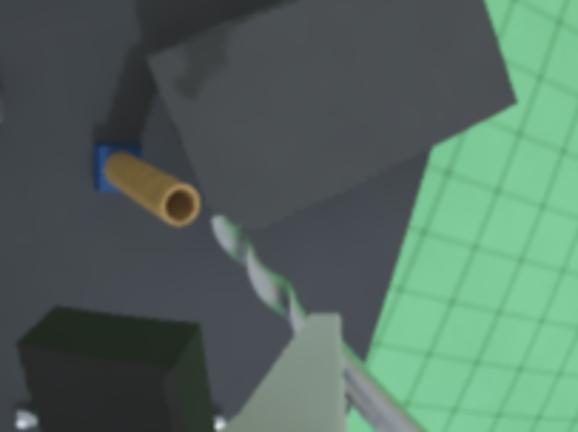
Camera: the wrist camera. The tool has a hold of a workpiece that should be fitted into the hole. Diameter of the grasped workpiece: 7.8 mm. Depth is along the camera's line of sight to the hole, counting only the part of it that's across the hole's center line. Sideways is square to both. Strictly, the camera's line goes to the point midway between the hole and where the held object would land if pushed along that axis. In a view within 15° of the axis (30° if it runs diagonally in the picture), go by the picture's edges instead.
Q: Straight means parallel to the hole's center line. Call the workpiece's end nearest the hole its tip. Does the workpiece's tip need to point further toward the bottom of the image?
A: Yes
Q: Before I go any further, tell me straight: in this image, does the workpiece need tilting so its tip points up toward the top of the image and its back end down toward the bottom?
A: No
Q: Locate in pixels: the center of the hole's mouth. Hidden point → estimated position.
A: (180, 205)
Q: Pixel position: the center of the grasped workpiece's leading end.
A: (223, 222)
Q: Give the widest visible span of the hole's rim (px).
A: 33 px
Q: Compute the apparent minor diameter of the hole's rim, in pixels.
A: 29 px
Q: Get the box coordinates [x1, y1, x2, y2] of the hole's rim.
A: [165, 188, 195, 221]
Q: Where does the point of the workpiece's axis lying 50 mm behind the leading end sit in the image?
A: (332, 357)
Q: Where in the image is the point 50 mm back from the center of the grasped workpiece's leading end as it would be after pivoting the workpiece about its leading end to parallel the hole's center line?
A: (352, 287)
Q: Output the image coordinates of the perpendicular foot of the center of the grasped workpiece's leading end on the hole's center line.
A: (217, 226)
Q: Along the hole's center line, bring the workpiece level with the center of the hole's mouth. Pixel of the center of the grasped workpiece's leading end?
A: (186, 202)
